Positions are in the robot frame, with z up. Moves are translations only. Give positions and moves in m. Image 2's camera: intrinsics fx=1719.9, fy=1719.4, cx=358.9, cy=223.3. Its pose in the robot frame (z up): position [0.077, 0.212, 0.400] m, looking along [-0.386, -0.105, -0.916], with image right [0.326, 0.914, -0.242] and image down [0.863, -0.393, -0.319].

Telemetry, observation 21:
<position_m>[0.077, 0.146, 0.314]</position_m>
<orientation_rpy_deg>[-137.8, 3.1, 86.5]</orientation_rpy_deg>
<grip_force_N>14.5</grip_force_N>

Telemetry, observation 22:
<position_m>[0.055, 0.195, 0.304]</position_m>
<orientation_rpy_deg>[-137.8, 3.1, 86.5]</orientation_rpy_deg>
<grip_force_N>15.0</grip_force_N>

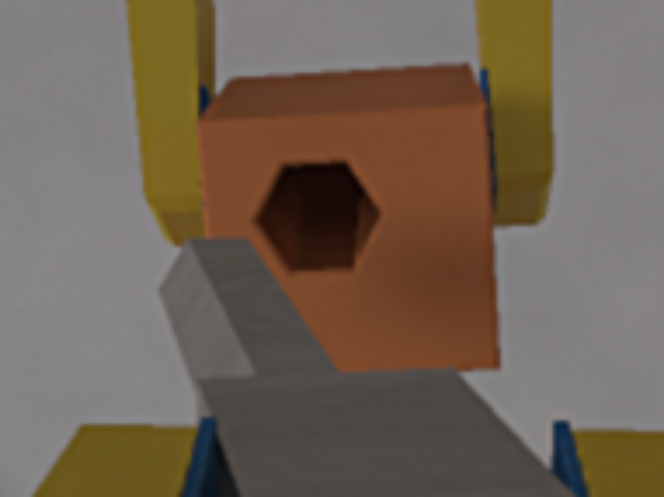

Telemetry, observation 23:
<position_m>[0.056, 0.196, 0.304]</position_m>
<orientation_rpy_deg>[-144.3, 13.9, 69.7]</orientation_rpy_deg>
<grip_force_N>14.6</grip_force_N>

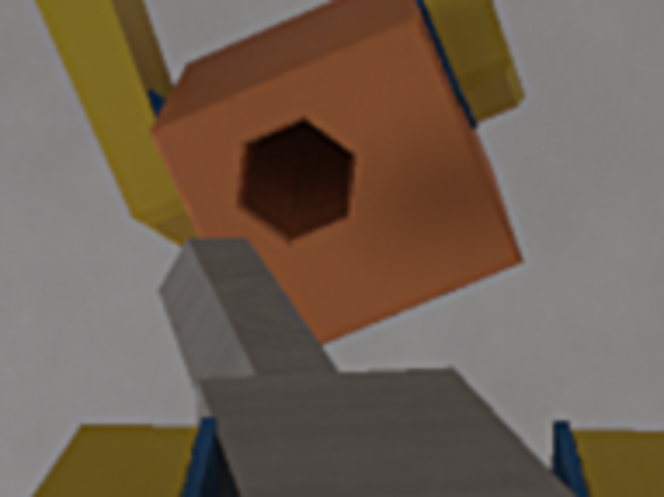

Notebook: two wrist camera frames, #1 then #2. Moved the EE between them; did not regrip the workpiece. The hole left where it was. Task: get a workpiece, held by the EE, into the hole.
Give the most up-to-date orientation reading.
[-144.3, 13.9, 69.7]
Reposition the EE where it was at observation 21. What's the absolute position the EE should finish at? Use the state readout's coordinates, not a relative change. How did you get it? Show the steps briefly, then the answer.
Now at [0.056, 0.196, 0.304]
Move by [0.021, -0.050, 0.010]
x: 0.056 + 0.021 = 0.077
y: 0.196 - 0.050 = 0.146
z: 0.304 + 0.010 = 0.314
Answer: [0.077, 0.146, 0.314]
